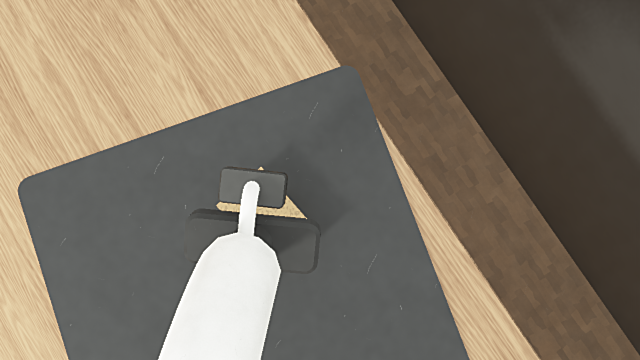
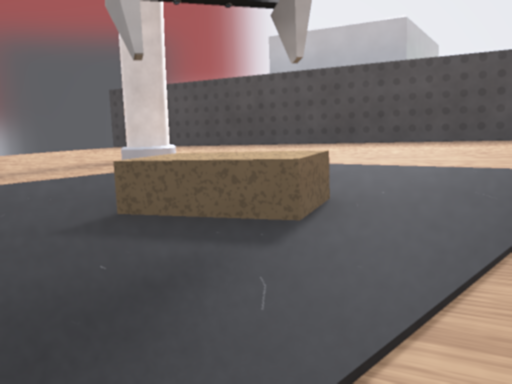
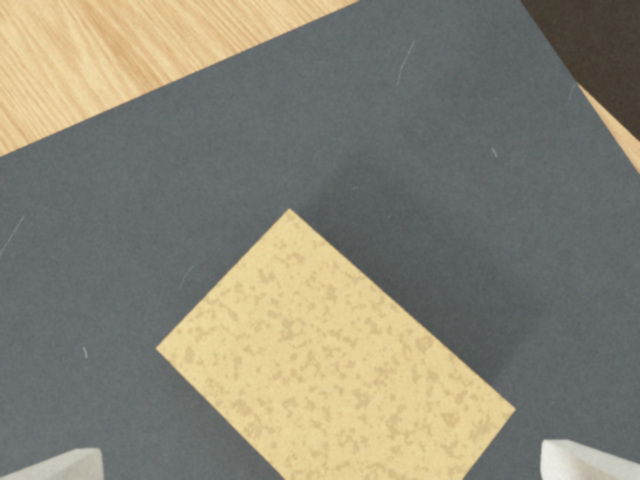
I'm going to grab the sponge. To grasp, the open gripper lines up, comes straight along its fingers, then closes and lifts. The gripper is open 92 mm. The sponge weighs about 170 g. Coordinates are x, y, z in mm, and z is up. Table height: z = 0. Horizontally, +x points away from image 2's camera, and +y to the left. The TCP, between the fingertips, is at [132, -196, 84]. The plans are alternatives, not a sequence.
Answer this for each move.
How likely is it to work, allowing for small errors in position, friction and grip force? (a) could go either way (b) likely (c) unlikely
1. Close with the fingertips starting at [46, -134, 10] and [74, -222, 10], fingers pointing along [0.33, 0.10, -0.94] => c
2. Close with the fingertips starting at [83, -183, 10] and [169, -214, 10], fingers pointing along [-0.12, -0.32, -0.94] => b
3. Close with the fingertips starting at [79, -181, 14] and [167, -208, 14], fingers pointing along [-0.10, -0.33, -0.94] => b
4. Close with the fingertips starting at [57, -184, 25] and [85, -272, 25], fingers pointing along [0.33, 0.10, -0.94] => c
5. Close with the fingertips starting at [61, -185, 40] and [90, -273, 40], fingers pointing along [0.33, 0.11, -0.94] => c
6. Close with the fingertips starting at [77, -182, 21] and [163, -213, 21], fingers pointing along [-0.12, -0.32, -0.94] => b
